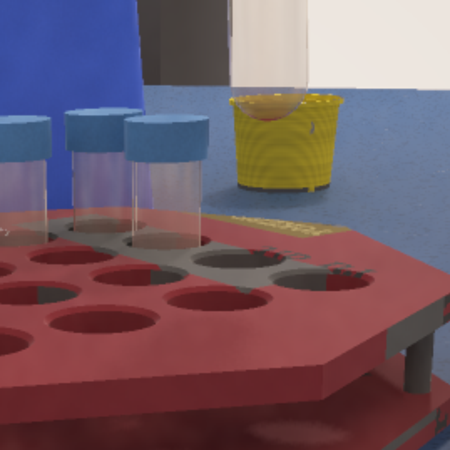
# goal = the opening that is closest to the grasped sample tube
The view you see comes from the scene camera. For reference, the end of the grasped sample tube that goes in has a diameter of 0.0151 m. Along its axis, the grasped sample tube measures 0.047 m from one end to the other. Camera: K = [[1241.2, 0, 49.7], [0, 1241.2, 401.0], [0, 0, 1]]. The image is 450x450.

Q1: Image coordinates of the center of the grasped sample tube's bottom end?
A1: (269, 119)

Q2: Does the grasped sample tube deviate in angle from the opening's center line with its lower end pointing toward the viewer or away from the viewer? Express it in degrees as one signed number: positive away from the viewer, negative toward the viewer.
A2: 2

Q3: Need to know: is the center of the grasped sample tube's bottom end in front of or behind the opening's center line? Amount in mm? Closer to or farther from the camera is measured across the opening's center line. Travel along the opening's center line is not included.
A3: 2.4 mm in front

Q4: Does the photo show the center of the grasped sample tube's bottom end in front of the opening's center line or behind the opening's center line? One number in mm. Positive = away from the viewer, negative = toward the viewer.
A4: -2.4

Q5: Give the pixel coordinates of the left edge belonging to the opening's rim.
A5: (193, 258)

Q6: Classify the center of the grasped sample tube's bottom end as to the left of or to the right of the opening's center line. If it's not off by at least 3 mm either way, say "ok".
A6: Right

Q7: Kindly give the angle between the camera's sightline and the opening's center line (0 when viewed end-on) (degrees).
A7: 78

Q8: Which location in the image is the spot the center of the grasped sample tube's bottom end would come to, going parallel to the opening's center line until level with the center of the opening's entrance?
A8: (266, 260)

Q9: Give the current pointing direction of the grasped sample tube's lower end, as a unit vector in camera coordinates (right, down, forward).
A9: [0.08, 0.94, 0.33]

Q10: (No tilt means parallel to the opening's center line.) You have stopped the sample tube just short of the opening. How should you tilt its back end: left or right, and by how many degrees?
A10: Right, 3°

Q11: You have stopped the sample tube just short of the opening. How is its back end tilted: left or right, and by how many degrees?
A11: Left, 3°

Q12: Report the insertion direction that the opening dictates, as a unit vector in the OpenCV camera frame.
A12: [0.03, 0.95, 0.31]

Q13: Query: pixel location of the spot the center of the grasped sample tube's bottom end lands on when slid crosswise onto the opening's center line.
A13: (240, 119)

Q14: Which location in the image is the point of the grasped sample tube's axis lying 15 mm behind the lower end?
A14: (268, 40)
